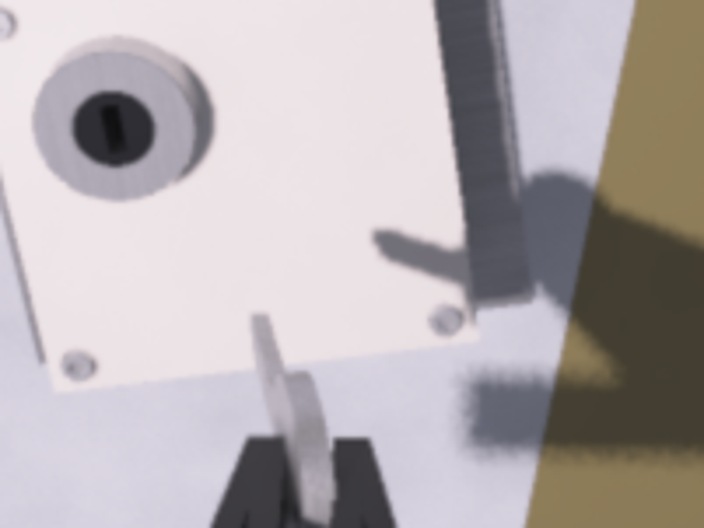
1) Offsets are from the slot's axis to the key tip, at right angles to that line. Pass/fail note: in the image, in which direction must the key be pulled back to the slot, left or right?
Left
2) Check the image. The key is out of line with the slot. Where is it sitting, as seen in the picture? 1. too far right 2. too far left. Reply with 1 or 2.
1
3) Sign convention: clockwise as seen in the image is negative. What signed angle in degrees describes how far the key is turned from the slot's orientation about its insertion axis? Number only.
-10
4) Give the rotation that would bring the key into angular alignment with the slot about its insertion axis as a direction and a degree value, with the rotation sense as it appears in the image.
anticlockwise 10 deg
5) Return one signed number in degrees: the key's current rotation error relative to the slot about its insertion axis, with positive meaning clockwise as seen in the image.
10
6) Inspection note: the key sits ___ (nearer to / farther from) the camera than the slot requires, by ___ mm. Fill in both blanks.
Farther from, 5.1 mm
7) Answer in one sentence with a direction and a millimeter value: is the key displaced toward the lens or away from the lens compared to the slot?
It is displaced 5.1 mm away from the lens.
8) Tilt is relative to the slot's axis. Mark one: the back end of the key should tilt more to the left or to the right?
left
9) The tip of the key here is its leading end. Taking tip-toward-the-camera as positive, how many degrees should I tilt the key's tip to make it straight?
5 degrees
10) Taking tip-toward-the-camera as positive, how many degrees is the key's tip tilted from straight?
-5 degrees
